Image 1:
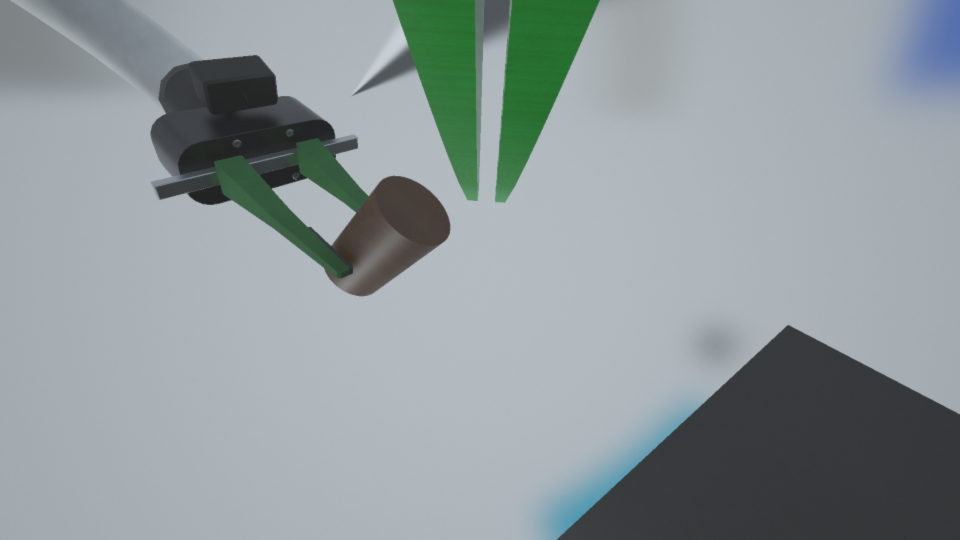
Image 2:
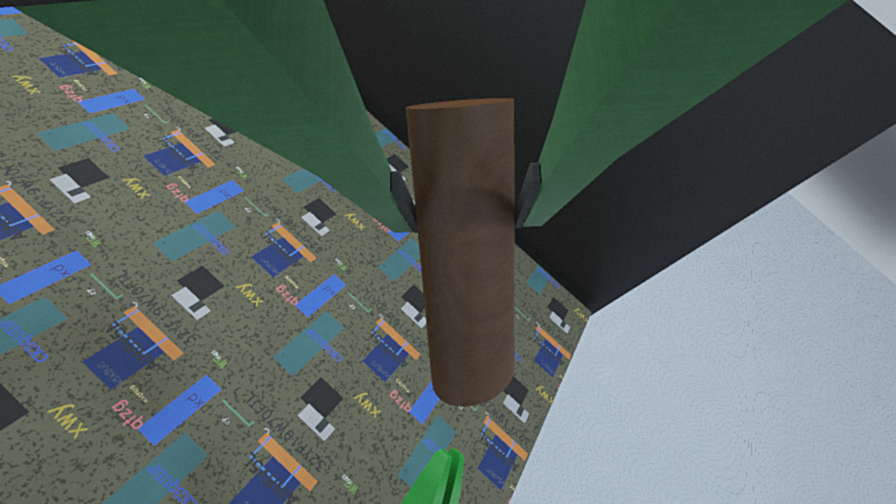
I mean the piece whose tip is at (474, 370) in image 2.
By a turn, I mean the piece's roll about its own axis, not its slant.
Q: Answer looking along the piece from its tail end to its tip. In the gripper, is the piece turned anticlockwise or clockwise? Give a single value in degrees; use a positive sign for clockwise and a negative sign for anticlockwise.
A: 25.5

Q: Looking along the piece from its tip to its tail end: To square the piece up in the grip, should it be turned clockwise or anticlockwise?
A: Clockwise

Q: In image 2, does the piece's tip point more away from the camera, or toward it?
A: Away
